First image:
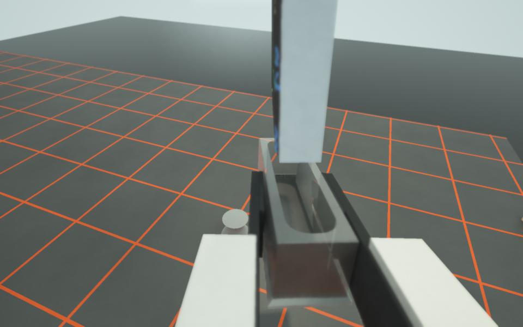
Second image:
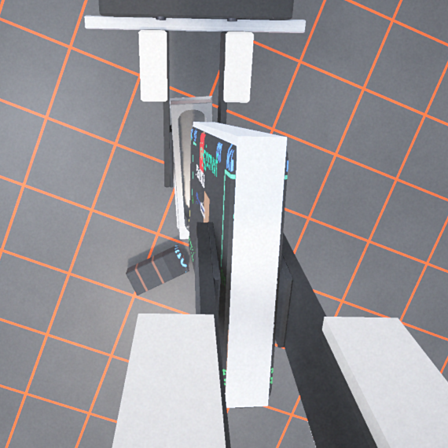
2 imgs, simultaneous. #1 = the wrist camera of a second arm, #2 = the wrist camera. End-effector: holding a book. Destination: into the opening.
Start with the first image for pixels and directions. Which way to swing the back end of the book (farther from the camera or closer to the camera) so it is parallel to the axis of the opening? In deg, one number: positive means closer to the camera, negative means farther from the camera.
-6

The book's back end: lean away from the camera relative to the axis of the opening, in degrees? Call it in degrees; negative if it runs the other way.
-6

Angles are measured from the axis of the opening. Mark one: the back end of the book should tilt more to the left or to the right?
right

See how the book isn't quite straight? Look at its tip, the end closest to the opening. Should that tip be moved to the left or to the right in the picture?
Left

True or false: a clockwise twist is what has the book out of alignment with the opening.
True

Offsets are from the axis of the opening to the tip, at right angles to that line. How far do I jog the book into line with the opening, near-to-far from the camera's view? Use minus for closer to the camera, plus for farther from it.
-2 mm

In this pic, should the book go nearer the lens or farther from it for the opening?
Nearer

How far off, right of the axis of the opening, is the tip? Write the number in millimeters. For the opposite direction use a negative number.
-3

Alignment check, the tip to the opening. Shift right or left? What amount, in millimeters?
Right, 3 mm
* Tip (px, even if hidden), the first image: (290, 113)
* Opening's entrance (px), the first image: (293, 173)
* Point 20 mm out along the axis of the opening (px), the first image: (298, 123)
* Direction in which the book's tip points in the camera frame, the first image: [0.01, 0.86, 0.51]
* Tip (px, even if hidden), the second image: (202, 190)
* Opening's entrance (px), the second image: (195, 174)
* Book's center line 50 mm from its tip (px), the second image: (215, 215)
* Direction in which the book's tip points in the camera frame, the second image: [-0.09, -0.22, 0.97]
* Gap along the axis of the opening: 23 mm
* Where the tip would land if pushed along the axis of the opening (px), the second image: (200, 178)
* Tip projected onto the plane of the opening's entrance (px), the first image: (285, 170)

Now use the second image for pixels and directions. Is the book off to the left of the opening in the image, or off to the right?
It's off to the right.

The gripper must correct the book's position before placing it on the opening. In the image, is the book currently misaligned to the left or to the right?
To the right
